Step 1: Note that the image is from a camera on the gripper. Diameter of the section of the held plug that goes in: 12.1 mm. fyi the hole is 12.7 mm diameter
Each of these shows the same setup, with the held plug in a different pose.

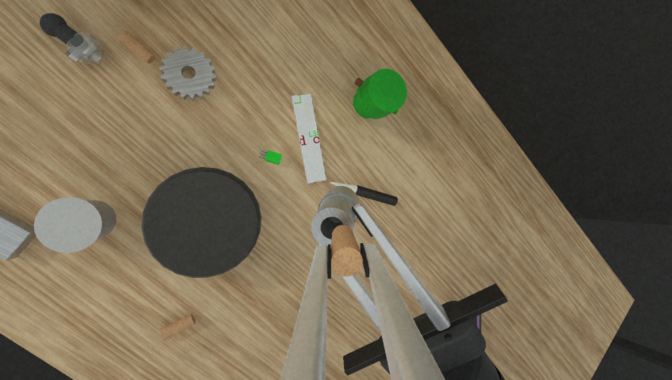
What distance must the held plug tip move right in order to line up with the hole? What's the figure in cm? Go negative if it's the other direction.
-0.61

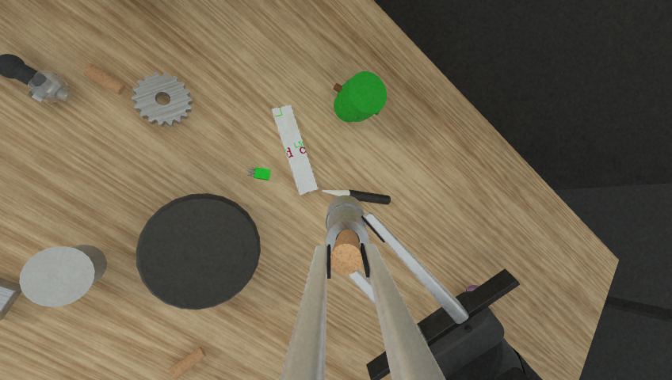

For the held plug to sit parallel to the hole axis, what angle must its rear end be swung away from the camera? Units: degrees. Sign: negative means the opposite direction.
6

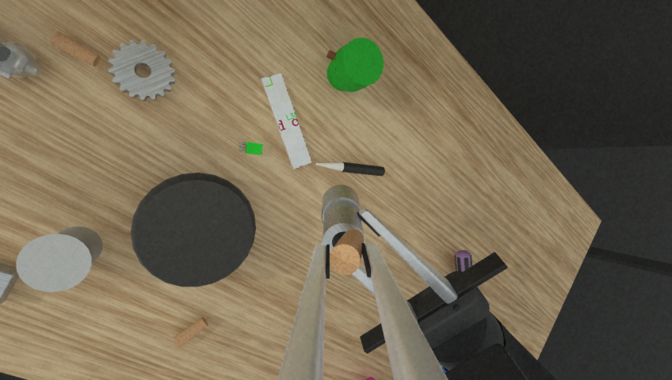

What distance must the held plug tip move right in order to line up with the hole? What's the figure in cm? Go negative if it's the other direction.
-0.51

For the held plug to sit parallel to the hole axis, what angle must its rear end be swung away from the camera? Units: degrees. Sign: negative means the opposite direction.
15

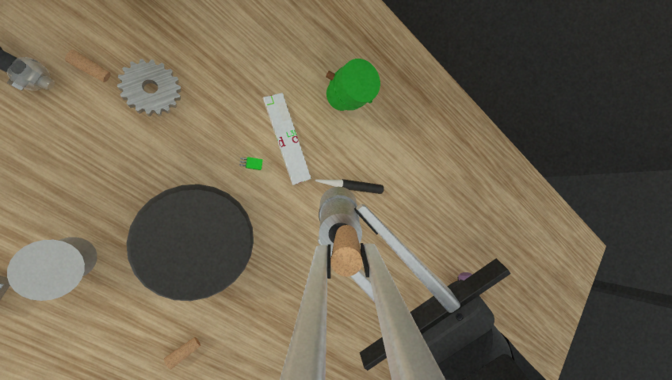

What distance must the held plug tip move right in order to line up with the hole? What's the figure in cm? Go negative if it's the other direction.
-0.30

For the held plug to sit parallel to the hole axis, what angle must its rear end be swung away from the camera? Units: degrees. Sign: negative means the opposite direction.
1
